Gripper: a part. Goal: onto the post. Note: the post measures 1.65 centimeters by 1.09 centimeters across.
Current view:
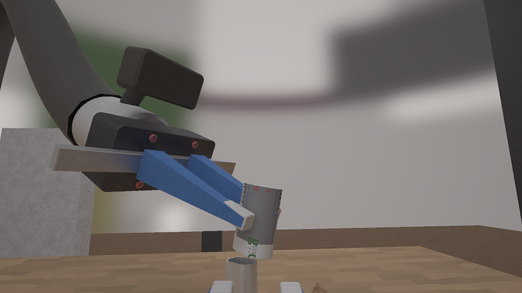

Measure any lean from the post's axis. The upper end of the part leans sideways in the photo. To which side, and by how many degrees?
Right, 9.7°
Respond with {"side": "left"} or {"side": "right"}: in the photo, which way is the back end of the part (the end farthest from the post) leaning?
{"side": "right"}
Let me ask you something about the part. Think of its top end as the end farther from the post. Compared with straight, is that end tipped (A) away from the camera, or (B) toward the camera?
B
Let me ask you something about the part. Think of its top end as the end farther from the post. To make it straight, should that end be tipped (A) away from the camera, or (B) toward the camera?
A
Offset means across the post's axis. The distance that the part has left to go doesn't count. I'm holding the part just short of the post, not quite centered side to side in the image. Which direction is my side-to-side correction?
Leftward.
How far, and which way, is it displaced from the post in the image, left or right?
5 mm right
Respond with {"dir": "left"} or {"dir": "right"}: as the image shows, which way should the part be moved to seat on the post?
{"dir": "left"}
